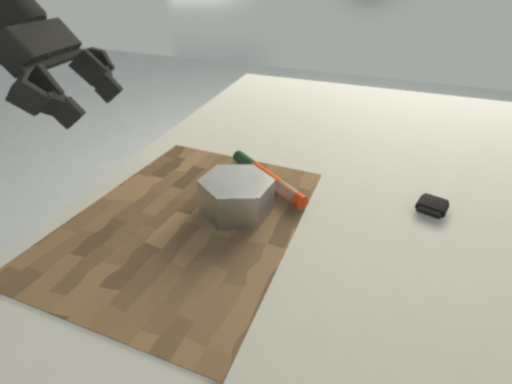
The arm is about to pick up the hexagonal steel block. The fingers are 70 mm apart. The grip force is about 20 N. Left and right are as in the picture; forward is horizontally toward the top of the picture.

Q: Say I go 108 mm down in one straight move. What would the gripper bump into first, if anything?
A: The table
